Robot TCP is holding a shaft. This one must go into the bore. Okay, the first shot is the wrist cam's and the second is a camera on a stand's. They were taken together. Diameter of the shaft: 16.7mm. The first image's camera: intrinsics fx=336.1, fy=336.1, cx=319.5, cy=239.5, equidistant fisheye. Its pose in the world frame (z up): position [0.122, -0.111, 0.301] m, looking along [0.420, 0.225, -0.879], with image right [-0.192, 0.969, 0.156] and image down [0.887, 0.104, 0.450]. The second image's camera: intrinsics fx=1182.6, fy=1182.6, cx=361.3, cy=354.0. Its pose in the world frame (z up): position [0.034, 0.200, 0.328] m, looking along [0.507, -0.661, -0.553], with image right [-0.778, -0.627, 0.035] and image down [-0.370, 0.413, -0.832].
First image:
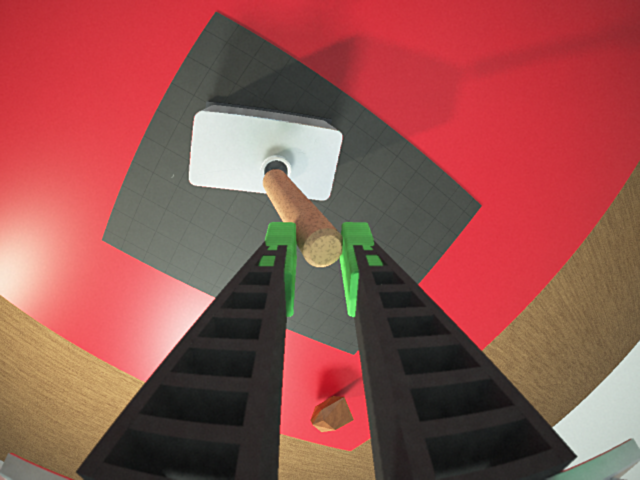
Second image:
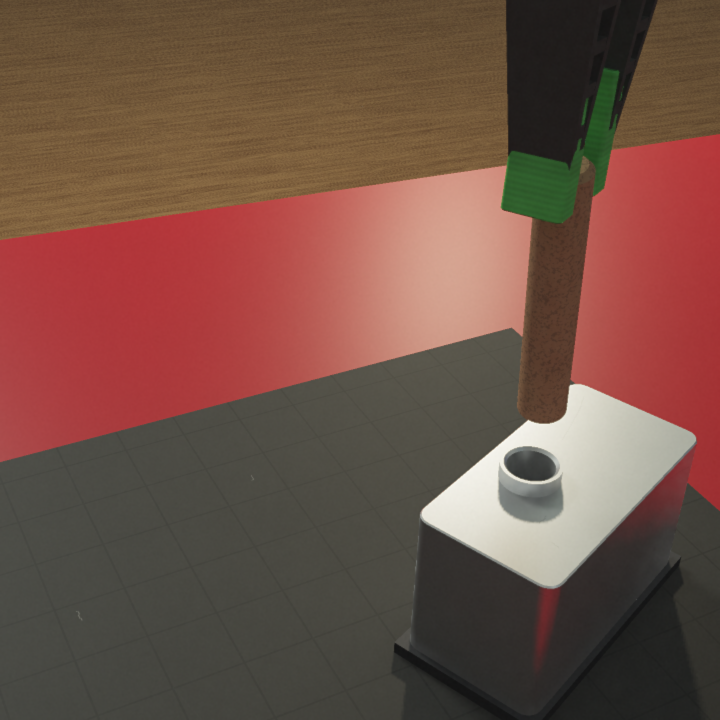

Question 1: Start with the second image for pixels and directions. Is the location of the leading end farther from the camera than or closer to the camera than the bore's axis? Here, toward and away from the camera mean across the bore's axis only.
farther
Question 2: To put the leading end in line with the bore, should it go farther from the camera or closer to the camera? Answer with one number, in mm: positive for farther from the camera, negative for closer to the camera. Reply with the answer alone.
-1.6
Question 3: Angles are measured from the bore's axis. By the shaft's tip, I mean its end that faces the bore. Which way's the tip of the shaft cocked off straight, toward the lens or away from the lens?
Away
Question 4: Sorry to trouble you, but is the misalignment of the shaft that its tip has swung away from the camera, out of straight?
Yes
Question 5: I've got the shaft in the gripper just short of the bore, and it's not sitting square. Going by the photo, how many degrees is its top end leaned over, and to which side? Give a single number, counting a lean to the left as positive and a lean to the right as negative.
2°
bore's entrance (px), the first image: (276, 172)
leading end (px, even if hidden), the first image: (274, 181)
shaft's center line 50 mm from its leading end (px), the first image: (293, 207)
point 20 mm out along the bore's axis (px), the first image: (277, 180)
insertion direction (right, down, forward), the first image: [-0.16, -0.45, 0.88]
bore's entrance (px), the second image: (531, 463)
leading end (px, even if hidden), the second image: (541, 410)
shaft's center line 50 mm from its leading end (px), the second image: (553, 296)
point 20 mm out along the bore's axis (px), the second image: (538, 417)
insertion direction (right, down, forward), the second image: [-0.03, 0.83, 0.55]
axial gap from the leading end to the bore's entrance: 21.8 mm
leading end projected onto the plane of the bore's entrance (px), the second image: (534, 461)
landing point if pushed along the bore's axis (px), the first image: (273, 172)
